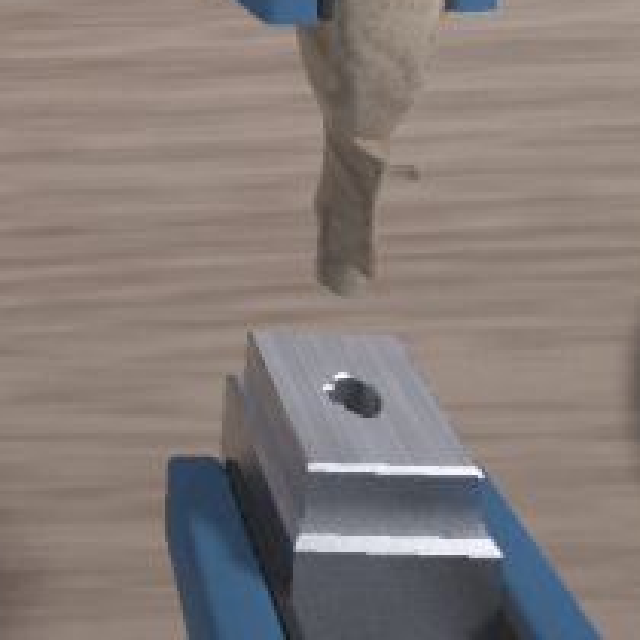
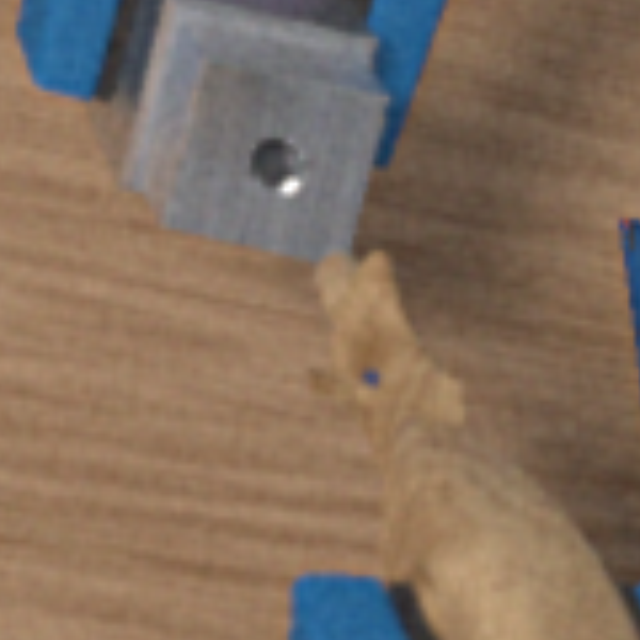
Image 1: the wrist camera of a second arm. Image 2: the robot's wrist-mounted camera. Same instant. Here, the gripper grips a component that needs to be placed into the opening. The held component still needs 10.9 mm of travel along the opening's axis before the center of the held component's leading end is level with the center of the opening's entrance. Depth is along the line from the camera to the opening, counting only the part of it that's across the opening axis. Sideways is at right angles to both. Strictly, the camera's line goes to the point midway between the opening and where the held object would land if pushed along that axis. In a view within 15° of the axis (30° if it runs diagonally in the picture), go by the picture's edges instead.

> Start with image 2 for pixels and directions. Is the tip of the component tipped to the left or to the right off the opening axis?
Right

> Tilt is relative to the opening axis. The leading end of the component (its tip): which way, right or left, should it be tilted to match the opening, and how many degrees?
Left, 2°

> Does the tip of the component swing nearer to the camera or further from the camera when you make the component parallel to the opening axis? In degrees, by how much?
0°

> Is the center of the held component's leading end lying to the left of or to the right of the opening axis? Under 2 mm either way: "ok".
ok

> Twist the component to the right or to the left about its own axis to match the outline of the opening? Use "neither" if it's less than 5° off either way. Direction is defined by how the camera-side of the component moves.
neither

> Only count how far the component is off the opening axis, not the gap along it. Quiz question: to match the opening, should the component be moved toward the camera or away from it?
Toward it

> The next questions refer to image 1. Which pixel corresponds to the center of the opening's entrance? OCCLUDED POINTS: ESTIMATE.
(356, 395)

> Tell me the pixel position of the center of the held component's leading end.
(341, 283)

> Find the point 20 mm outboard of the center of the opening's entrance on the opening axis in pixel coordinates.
(369, 212)

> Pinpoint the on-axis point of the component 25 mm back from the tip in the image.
(359, 50)

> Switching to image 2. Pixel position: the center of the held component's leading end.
(338, 276)

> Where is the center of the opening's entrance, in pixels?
(276, 165)

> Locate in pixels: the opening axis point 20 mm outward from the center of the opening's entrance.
(372, 339)

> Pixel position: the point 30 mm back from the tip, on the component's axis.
(510, 627)

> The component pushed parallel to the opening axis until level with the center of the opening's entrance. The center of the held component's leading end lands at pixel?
(288, 186)

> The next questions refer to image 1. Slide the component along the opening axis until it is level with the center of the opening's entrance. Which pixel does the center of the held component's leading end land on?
(335, 381)
